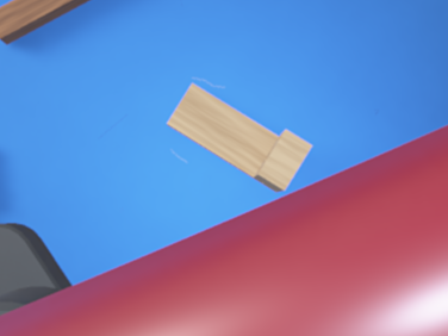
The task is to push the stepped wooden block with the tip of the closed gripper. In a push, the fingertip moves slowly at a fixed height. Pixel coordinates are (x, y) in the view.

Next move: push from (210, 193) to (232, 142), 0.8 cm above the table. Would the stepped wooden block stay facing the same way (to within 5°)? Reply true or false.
false
